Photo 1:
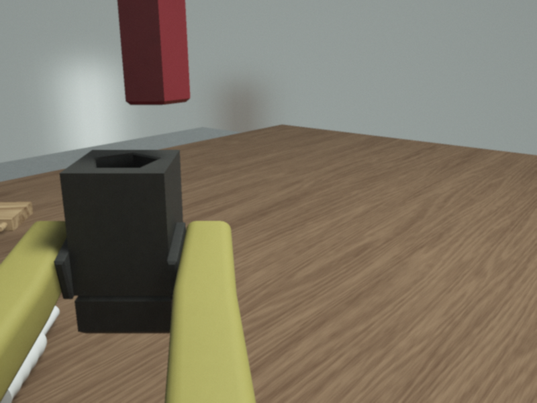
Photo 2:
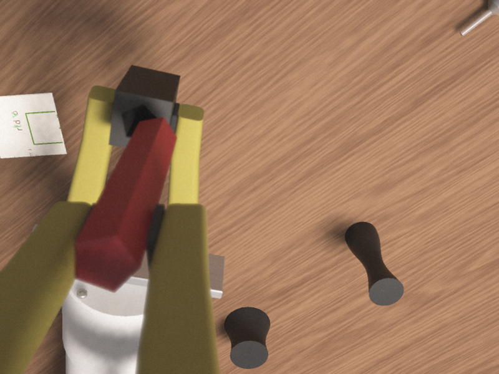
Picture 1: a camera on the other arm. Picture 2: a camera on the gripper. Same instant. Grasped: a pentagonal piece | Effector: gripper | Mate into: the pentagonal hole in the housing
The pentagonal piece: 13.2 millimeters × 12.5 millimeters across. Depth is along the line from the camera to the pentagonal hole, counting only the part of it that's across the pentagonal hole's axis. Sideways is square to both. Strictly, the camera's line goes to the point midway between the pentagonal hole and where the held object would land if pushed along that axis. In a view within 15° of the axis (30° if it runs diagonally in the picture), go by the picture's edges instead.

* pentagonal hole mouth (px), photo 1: [124, 160]
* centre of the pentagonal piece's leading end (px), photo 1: [156, 102]
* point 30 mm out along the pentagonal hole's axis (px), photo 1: [112, 6]
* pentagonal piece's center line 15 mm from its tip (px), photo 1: [151, 26]
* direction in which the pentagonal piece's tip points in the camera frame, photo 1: [0.02, 0.97, 0.25]
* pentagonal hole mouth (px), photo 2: [140, 124]
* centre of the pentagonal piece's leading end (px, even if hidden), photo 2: [156, 134]
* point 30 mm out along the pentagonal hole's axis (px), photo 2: [125, 160]
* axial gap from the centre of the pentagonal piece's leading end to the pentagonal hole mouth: 11.5 mm
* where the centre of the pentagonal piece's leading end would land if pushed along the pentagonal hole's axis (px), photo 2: [160, 122]
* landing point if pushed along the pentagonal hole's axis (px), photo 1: [159, 158]
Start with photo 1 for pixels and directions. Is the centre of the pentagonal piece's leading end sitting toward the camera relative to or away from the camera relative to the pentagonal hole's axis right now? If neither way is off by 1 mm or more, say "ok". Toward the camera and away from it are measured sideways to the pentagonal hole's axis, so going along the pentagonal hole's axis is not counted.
ok
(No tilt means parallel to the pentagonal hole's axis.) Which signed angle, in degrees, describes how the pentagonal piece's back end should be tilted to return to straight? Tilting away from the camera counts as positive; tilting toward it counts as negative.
-3°
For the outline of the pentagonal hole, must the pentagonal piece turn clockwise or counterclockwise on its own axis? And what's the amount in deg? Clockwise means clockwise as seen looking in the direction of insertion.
counterclockwise, 12 degrees
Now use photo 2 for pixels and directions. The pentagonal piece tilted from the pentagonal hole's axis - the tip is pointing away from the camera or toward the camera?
away
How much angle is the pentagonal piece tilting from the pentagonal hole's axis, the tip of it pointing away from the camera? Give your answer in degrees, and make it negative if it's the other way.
3
